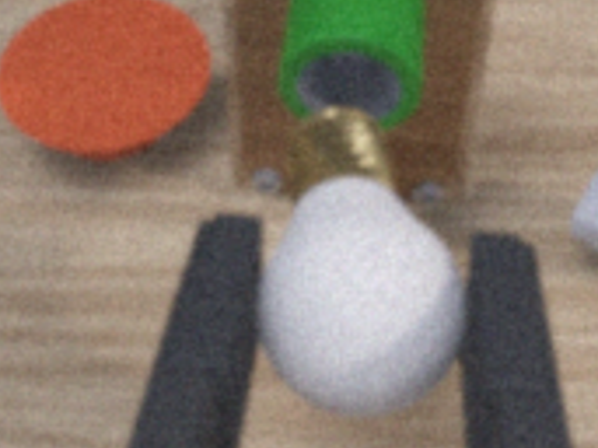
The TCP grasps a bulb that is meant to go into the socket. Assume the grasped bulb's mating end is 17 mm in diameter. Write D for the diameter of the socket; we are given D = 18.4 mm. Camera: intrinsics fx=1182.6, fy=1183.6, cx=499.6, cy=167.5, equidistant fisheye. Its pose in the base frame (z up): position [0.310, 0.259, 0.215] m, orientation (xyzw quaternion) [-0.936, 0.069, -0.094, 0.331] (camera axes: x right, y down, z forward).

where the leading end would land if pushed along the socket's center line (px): (340, 93)
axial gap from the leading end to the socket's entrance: 11.2 mm

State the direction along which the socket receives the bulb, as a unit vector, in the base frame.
[0.18, 0.98, 0.00]
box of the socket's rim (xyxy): [297, 52, 401, 124]
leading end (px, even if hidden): (335, 141)
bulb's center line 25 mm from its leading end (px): (352, 253)
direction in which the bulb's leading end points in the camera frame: [-0.20, -0.71, 0.67]
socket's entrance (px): (349, 89)
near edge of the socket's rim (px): (353, 52)
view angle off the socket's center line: 47 degrees

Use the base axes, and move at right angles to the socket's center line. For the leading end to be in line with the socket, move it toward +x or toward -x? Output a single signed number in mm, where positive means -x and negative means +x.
-1.5

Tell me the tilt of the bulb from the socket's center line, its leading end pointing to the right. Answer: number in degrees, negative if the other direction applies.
-10

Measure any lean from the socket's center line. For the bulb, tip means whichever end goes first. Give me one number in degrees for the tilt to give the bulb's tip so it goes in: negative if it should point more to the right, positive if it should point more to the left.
-10°

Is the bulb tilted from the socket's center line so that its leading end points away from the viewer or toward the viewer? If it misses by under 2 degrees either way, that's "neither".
away

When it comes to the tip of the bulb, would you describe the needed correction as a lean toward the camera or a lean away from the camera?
Toward

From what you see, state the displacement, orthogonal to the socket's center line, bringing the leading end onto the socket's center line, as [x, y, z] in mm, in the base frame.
[1.5, -0.3, 1.2]

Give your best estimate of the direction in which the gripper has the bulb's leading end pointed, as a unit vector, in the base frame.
[0.00, 1.00, -0.09]

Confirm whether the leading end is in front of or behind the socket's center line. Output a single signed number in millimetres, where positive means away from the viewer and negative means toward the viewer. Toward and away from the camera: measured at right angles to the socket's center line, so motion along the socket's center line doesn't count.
1.2
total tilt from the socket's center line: 11 degrees
